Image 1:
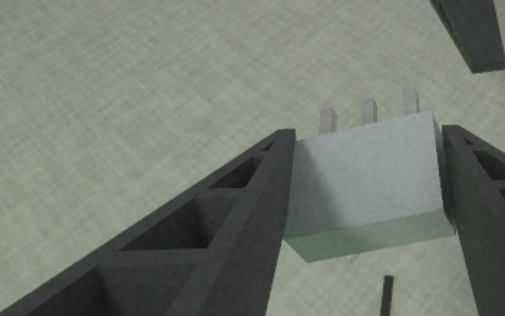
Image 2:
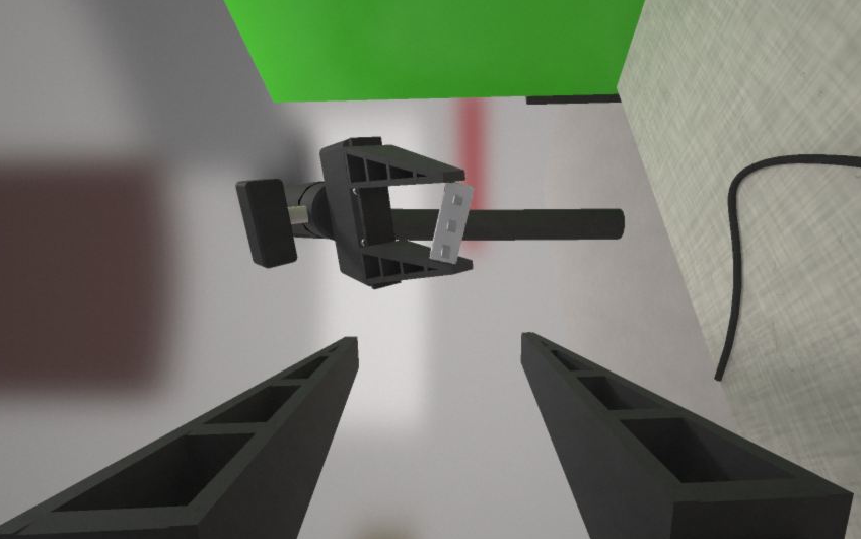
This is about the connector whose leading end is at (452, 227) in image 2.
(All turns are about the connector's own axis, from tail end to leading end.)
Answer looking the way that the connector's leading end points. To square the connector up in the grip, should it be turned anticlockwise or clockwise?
clockwise

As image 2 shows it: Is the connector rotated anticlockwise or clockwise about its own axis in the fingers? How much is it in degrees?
clockwise, 19°

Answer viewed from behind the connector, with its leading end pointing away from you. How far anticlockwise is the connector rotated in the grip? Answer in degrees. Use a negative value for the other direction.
19

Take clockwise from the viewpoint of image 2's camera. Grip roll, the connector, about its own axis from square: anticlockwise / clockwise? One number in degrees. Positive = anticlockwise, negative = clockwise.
-19
